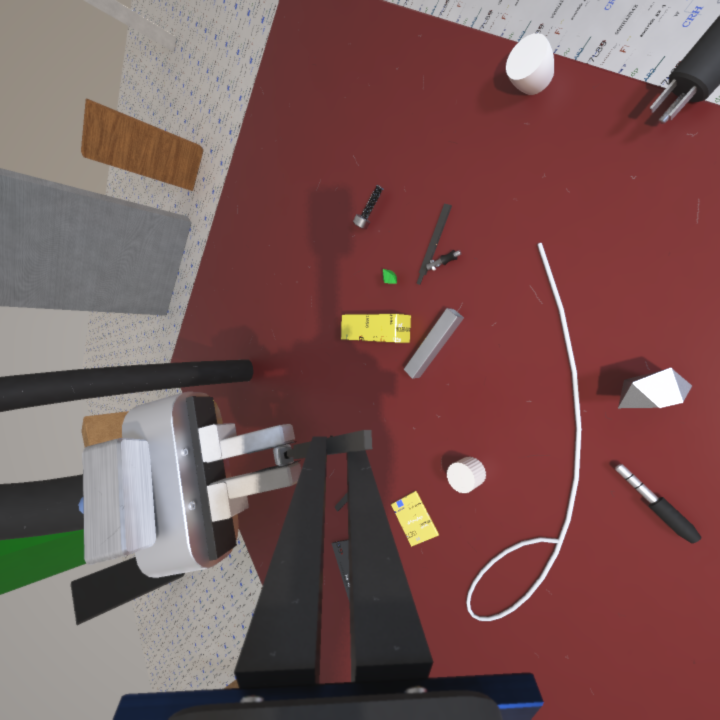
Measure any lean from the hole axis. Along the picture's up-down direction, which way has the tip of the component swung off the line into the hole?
Downward
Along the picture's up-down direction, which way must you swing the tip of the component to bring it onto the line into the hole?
Upward
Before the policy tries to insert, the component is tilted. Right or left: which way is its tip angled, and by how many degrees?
Left, 15 degrees
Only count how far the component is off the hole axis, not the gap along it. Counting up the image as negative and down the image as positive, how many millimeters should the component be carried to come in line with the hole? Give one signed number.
+1.3 mm
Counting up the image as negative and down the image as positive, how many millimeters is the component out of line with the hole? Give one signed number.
-1.3 mm
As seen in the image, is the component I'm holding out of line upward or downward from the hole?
upward
